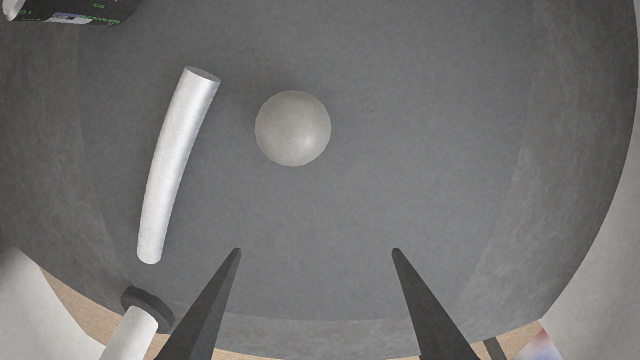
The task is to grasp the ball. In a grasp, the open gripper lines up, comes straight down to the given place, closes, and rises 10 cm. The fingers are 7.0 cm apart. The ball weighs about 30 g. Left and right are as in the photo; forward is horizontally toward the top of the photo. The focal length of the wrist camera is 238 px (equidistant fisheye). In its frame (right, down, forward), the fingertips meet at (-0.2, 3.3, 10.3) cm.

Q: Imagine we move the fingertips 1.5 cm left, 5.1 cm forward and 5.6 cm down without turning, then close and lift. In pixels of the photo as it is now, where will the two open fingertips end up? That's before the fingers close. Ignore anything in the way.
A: (233, 121) and (350, 119)

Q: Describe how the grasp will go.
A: It's held firmly, and lifts cleanly.

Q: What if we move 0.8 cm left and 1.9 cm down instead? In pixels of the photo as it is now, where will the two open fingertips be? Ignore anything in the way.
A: (236, 228) and (369, 229)

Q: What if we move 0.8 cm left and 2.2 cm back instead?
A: (235, 282) and (370, 284)
